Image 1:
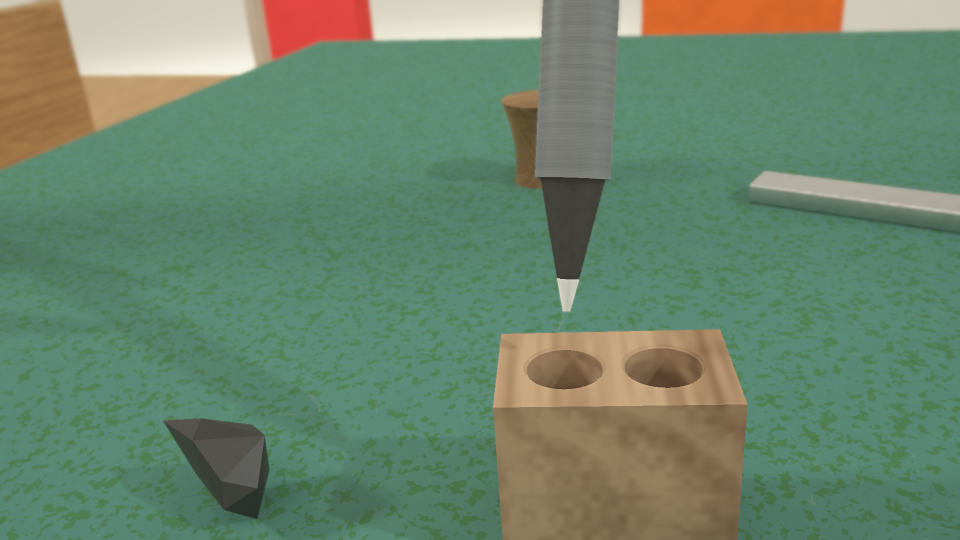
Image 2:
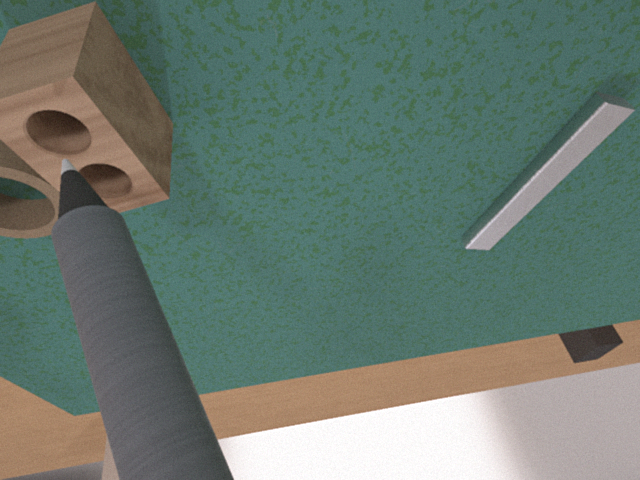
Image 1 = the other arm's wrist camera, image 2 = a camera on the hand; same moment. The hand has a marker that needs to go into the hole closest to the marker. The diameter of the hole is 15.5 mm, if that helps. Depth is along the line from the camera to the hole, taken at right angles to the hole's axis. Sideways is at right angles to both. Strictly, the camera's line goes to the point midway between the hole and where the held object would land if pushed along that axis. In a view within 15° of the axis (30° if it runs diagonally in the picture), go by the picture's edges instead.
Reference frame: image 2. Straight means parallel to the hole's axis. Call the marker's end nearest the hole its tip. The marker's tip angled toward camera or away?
away

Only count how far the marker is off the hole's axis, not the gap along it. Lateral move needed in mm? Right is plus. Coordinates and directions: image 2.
-2.9 mm

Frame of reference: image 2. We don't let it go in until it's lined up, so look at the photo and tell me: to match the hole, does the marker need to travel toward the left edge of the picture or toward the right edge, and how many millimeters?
Toward the left edge, 2.9 mm

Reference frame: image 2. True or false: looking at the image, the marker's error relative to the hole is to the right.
True

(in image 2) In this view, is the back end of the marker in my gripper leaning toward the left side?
No
